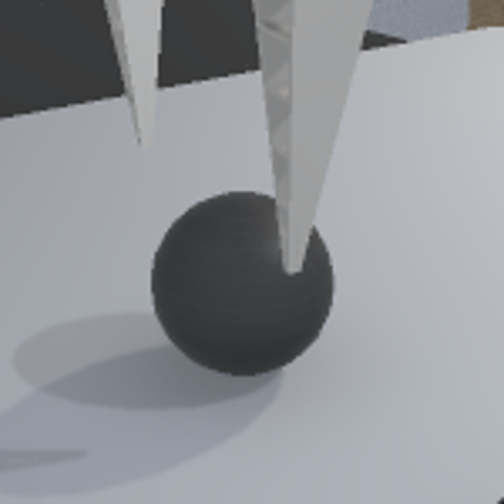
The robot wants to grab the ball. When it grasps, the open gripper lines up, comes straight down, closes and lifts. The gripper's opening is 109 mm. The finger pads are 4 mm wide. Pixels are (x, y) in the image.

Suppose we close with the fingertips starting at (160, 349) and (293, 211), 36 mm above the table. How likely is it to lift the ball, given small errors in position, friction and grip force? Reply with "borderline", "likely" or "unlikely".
likely
